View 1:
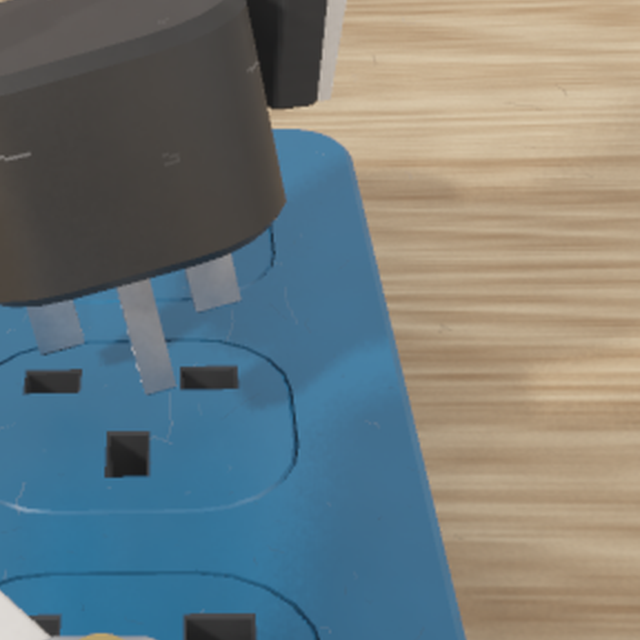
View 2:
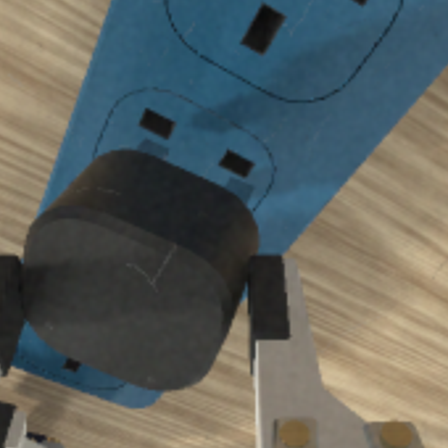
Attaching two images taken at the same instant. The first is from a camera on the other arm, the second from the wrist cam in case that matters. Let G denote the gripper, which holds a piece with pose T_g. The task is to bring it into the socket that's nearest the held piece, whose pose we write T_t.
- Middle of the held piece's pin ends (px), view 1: (149, 354)
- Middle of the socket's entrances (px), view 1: (129, 419)
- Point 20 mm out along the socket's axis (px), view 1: (121, 293)
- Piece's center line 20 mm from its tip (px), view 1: (113, 217)
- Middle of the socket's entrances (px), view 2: (182, 171)
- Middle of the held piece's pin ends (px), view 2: (187, 200)
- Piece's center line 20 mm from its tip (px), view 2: (161, 242)
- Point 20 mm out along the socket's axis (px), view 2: (168, 222)
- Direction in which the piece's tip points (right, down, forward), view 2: [0.23, -0.60, 0.76]
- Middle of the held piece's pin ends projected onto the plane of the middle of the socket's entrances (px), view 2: (193, 175)
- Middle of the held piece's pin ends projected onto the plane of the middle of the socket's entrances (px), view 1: (151, 417)
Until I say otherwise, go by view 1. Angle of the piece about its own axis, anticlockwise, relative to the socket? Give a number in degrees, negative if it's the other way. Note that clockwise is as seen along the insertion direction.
+10
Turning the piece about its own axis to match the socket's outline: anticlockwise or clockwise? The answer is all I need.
Clockwise
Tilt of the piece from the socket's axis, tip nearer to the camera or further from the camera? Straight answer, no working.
Nearer
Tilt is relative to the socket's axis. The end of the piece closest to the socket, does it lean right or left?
It leans right.
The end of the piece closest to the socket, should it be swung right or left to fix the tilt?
It should be swung left.
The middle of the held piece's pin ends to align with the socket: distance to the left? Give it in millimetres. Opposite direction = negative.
+3
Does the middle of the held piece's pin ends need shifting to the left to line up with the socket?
Yes
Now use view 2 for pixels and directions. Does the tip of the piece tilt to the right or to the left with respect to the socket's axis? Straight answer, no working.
Right
